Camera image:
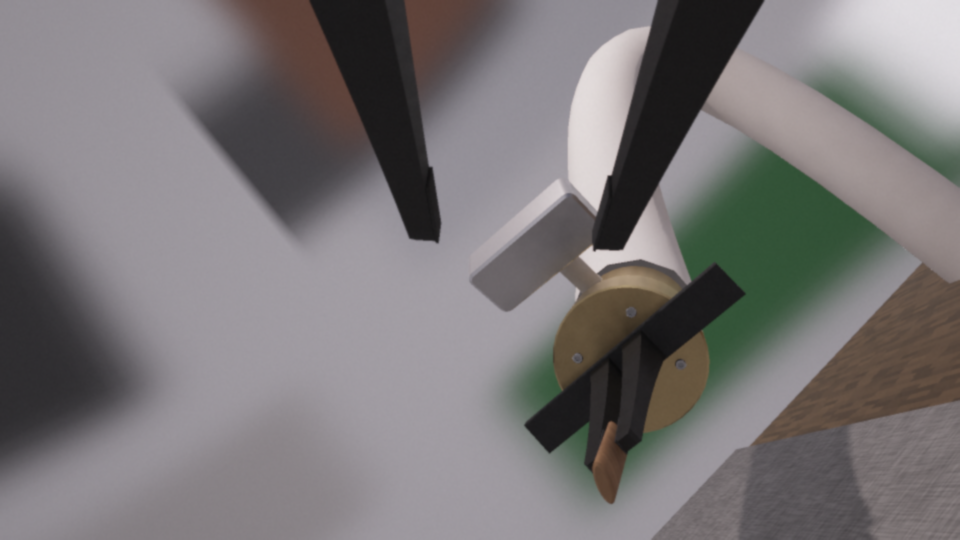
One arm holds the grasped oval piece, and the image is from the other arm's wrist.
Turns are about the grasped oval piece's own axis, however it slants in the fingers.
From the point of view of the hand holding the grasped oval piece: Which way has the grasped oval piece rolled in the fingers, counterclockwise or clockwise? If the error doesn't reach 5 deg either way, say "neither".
counterclockwise

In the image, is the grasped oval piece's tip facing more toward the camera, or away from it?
toward
